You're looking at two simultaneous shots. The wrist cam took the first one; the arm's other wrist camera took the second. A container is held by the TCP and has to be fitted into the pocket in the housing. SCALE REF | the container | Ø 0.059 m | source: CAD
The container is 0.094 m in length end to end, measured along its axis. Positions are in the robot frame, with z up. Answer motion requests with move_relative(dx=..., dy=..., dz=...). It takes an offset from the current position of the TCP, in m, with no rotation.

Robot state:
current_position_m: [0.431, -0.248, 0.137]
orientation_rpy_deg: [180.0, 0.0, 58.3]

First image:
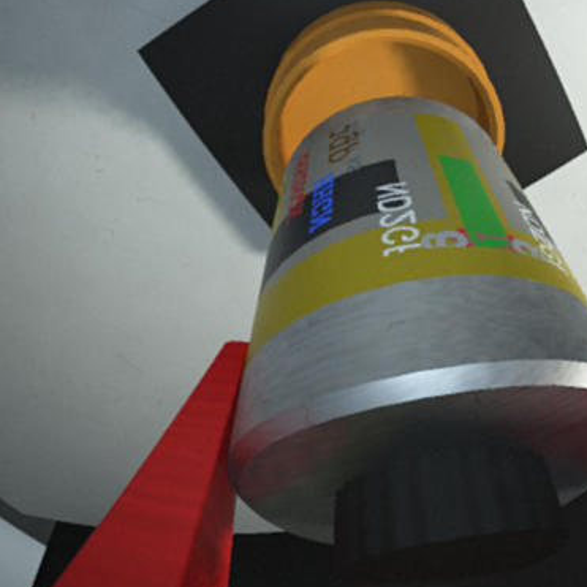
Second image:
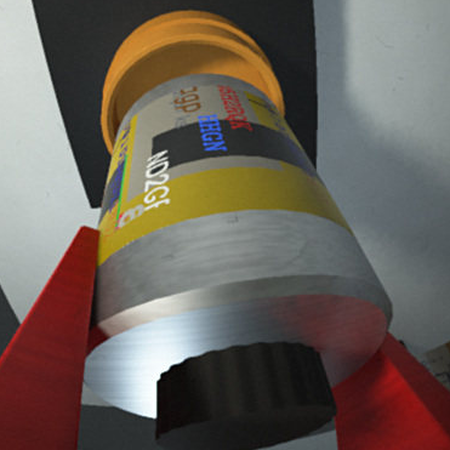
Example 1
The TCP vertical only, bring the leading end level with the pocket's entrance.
move_relative(dx=0.000, dy=0.000, dz=-0.024)

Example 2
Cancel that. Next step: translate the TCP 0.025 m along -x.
move_relative(dx=-0.025, dy=0.000, dz=0.000)
